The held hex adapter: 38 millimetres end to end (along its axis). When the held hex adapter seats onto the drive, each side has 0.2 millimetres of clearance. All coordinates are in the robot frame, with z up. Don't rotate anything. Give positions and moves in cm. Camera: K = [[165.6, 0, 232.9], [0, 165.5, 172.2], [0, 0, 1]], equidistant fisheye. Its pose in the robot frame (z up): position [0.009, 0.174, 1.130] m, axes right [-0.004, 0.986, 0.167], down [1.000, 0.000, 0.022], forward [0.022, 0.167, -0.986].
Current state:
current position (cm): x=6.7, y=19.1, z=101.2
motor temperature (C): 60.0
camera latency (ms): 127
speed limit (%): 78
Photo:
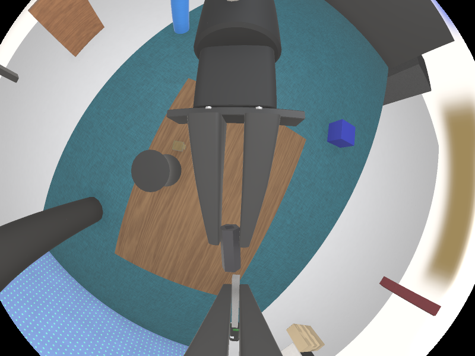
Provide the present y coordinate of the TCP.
19.1 cm

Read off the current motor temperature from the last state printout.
60.0 C
